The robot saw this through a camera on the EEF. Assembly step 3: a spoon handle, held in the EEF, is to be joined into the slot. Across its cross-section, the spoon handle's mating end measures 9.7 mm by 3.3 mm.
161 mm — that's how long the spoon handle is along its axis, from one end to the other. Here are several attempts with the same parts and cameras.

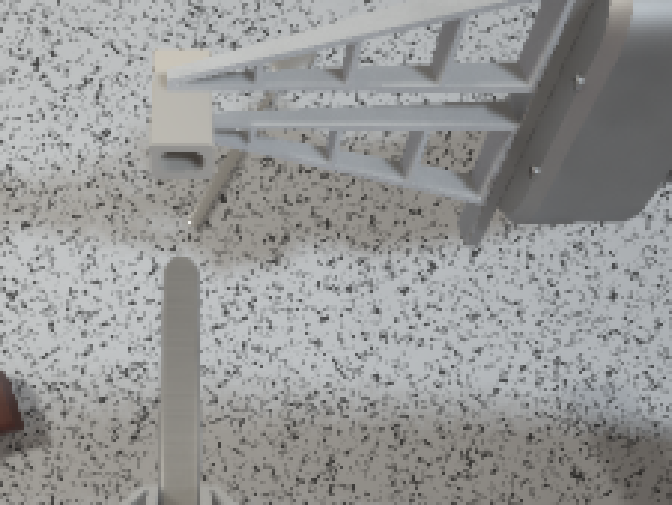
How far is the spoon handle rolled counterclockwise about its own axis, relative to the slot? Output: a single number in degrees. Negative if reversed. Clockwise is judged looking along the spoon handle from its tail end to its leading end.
0
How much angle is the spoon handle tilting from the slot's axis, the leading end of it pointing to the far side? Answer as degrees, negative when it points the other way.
0
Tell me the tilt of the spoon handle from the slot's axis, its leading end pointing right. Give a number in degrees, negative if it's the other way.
0
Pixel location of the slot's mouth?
(182, 162)

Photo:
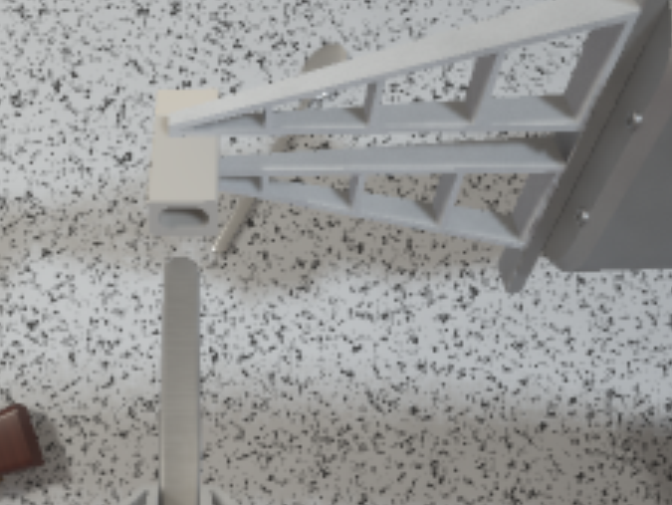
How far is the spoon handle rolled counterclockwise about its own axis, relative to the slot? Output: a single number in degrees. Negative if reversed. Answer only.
-6
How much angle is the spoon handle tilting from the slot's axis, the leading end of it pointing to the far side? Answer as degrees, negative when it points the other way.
0
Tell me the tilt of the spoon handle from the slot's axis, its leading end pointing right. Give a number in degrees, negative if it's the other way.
-2
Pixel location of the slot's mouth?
(183, 218)

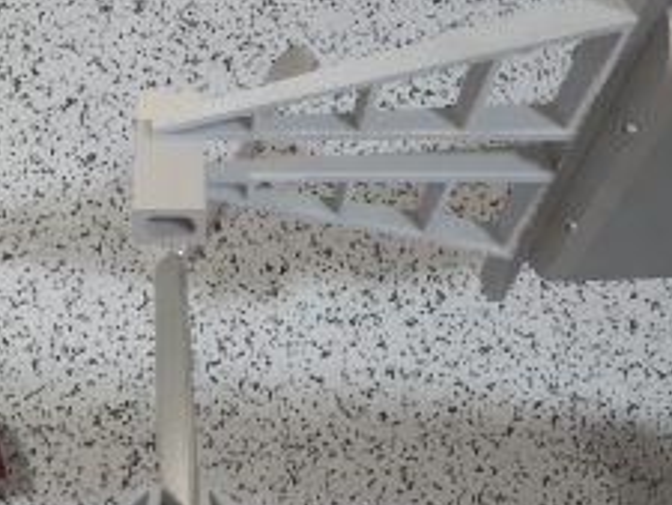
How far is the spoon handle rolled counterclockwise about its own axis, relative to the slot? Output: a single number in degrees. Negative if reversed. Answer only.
28
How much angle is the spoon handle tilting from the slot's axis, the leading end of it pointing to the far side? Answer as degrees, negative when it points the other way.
0
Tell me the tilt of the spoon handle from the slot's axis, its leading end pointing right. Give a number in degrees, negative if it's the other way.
-2
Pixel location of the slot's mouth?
(169, 227)

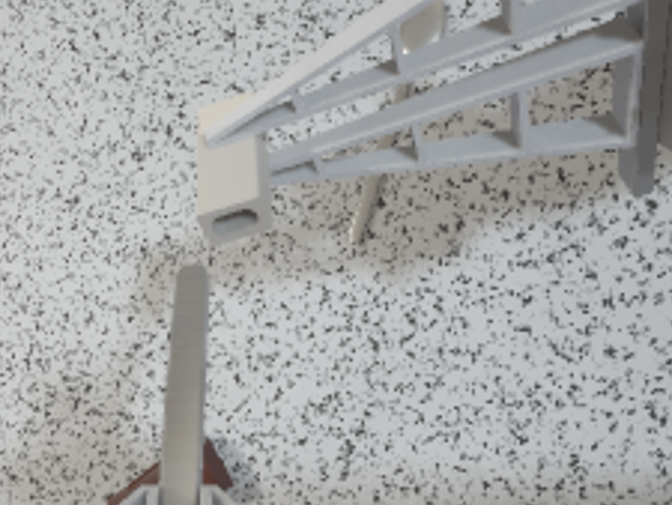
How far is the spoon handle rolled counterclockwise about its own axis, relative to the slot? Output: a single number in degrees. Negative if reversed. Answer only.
-18
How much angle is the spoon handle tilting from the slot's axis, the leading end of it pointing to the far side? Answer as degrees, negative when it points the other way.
1
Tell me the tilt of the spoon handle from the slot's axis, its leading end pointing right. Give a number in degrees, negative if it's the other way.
2
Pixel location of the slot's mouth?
(234, 222)

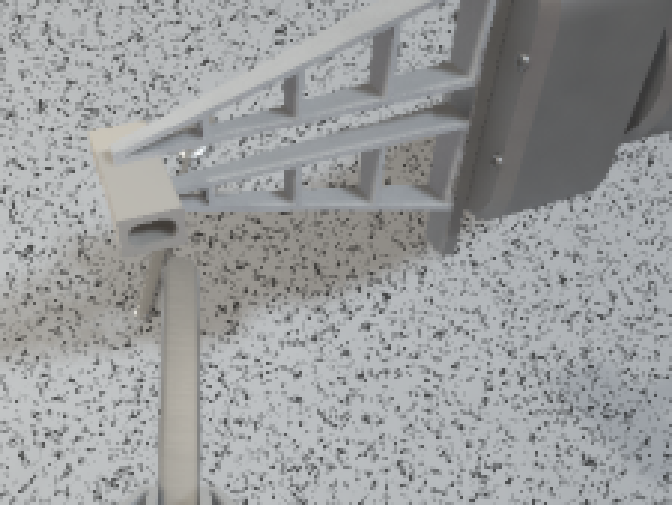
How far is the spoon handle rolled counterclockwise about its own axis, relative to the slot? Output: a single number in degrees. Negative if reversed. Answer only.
-13
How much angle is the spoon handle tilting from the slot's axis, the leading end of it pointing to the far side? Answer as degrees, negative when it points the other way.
-4
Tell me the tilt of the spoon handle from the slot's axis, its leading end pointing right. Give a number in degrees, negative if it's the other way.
16
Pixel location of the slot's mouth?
(153, 233)

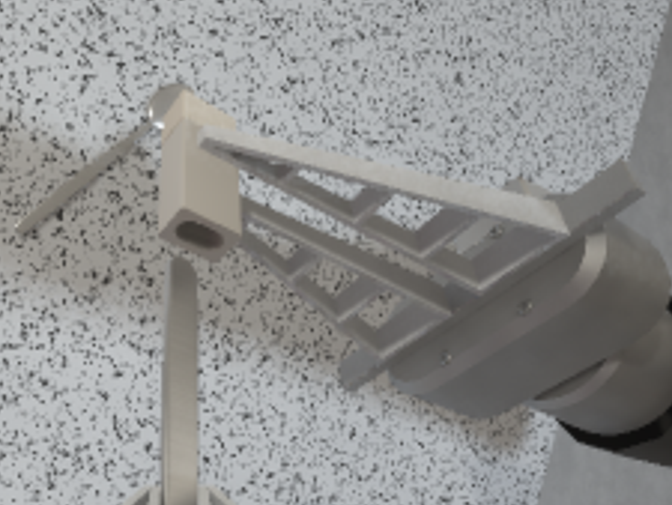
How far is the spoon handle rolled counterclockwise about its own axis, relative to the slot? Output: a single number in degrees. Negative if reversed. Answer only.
1
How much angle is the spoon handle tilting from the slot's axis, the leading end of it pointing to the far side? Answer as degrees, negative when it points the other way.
0
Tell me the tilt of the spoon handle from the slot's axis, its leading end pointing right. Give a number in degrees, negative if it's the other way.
0
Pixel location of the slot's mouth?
(200, 236)

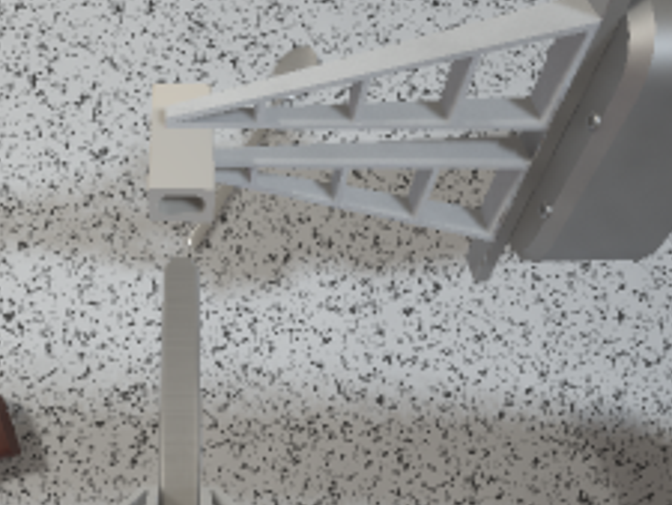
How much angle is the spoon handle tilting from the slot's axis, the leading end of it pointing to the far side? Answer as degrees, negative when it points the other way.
0
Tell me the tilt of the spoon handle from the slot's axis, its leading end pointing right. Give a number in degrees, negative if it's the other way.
0
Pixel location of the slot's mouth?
(181, 205)
